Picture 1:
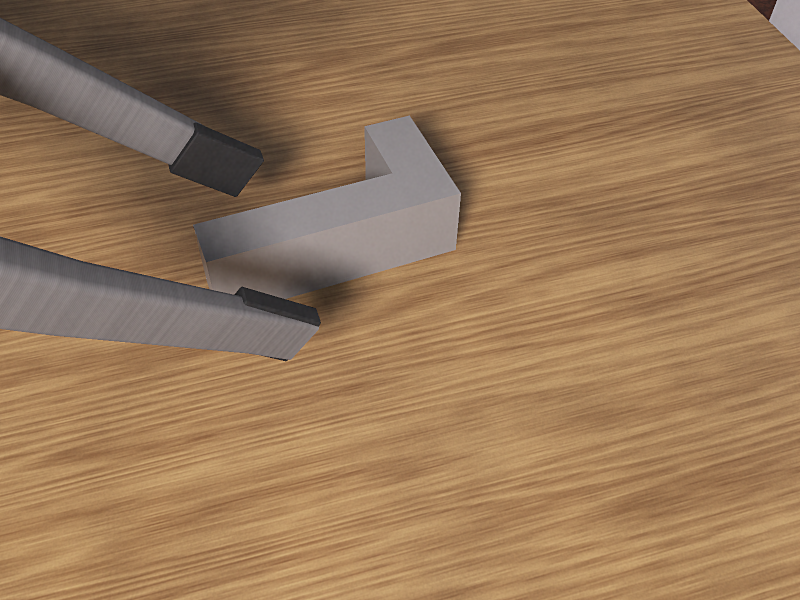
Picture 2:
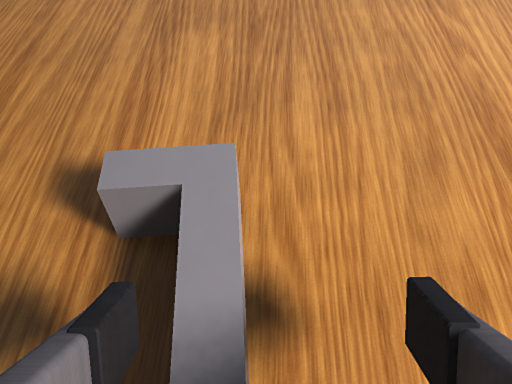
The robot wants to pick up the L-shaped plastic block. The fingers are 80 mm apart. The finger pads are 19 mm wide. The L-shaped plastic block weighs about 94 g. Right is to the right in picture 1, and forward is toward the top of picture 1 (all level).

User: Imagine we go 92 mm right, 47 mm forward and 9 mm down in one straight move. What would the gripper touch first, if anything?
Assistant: The L-shaped plastic block
